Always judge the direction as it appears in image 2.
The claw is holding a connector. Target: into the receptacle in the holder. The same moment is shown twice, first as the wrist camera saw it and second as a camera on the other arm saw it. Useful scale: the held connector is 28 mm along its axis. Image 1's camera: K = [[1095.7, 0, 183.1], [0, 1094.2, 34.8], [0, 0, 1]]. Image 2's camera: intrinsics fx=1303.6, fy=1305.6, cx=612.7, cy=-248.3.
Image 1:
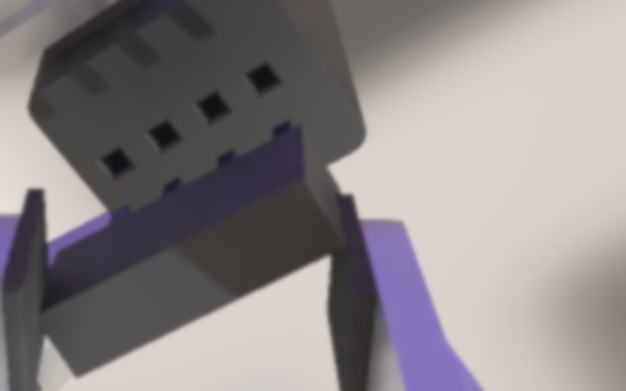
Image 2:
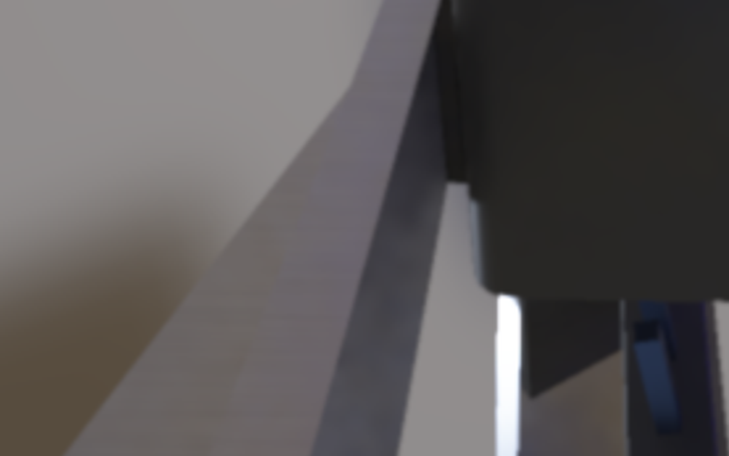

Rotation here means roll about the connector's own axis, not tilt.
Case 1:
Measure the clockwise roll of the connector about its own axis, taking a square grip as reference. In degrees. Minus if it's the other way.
31.6

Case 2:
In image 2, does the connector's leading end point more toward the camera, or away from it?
toward

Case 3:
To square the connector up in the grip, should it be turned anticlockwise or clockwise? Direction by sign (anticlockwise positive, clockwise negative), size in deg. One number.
31.6
